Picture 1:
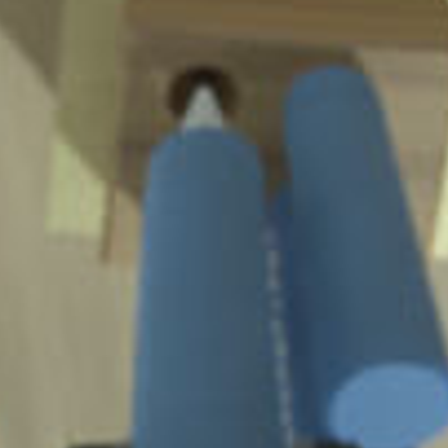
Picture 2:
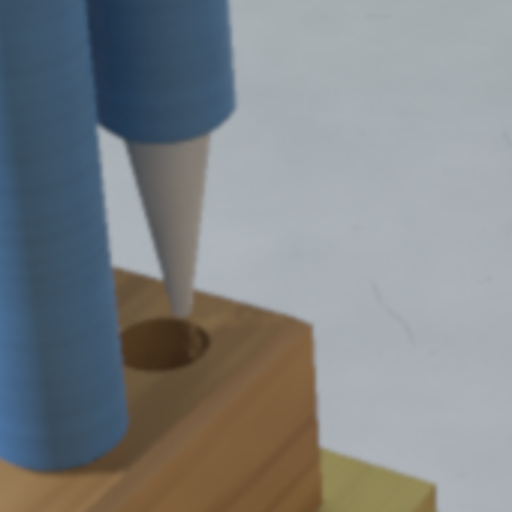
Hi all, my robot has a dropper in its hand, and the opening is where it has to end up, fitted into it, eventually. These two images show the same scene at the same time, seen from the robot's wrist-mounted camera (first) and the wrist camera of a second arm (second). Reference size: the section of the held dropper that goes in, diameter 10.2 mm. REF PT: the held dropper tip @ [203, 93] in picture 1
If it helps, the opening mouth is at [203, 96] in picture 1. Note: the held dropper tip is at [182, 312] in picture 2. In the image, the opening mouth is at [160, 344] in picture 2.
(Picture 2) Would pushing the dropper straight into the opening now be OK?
No. Move the dropper 0.003 m to the left and 0.002 m further from the camera. Then push it straight in.
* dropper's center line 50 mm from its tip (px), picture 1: [207, 269]
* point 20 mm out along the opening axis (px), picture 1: [204, 157]
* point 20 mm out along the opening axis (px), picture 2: [146, 189]
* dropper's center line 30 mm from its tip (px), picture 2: [161, 70]
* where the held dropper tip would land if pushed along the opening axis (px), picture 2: [185, 349]
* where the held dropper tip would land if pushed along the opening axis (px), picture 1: [203, 79]
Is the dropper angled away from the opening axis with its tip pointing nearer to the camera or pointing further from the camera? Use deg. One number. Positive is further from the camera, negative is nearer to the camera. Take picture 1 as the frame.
0
